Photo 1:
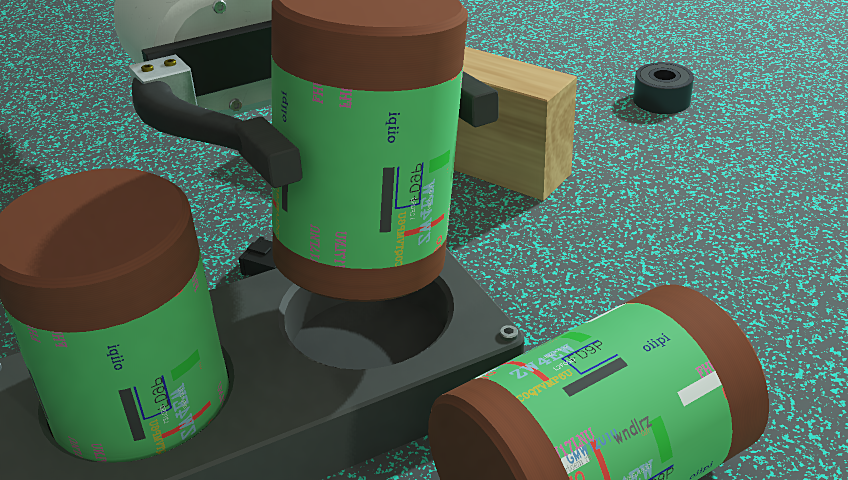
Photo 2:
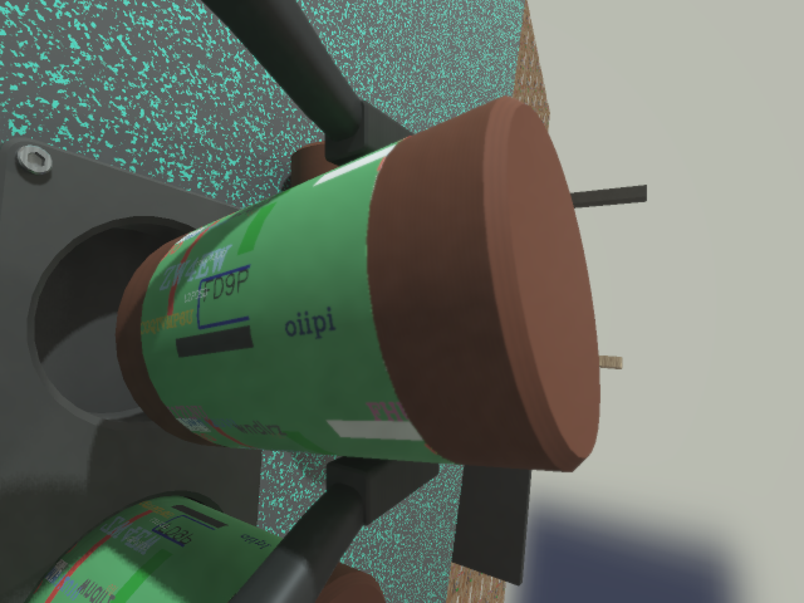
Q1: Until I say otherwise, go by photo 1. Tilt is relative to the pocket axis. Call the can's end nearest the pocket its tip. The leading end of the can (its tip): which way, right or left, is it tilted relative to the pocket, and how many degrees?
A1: Left, 7°
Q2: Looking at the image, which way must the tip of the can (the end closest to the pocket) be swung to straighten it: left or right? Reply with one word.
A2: right
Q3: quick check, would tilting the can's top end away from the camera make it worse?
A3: yes
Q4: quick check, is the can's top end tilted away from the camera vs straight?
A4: yes
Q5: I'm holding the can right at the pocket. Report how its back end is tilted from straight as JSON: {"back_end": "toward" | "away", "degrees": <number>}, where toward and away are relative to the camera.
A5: {"back_end": "away", "degrees": 7}
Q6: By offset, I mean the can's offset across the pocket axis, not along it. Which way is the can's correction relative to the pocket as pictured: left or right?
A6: Right
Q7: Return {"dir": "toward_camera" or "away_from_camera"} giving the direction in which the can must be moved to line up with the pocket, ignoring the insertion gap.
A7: {"dir": "away_from_camera"}
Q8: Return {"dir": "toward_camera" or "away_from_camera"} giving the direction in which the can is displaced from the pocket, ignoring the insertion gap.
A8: {"dir": "toward_camera"}
